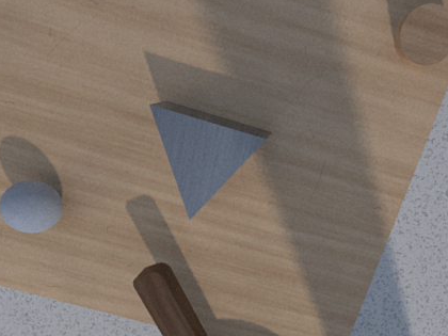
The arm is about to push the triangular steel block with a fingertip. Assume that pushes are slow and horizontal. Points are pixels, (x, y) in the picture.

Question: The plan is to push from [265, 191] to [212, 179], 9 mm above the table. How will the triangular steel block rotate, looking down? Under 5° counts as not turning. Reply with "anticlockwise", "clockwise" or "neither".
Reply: clockwise
